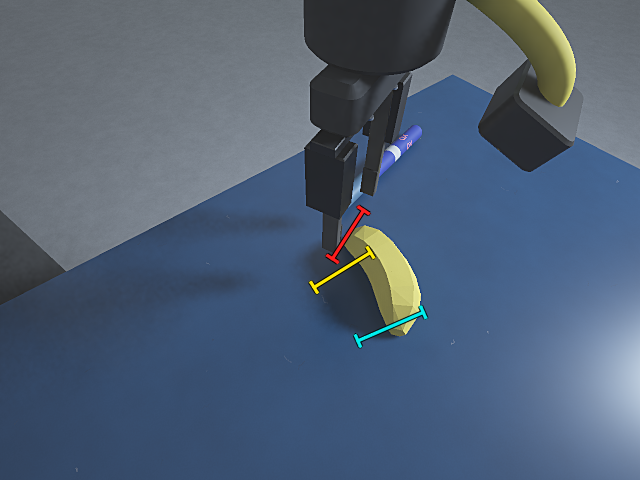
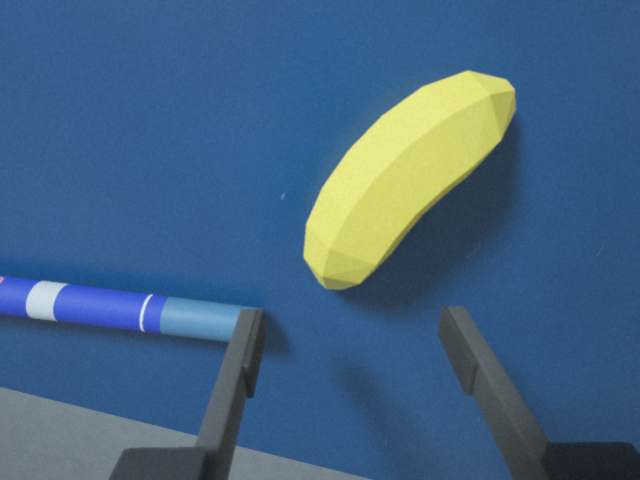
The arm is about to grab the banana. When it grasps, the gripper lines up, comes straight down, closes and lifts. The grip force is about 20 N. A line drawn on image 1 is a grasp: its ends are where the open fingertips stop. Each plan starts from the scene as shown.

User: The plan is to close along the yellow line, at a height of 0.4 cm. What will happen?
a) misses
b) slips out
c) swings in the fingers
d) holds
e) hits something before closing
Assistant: e

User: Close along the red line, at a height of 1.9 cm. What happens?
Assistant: It slips out as the fingers close.
